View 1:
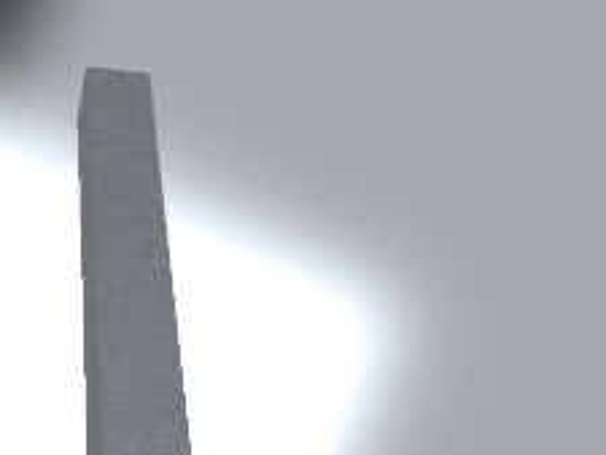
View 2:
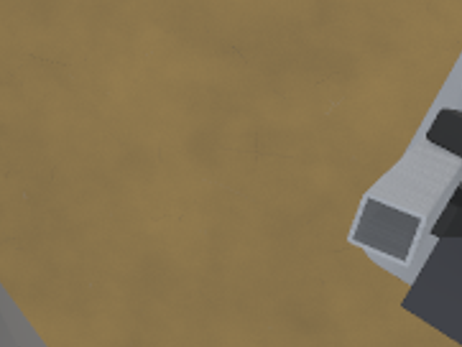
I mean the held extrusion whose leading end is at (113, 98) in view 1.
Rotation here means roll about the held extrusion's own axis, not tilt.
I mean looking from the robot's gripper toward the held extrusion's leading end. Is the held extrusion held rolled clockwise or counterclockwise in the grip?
Clockwise
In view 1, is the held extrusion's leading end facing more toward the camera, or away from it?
Away
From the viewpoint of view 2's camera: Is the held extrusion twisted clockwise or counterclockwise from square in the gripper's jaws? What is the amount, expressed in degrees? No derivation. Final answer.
Counterclockwise, 7 degrees
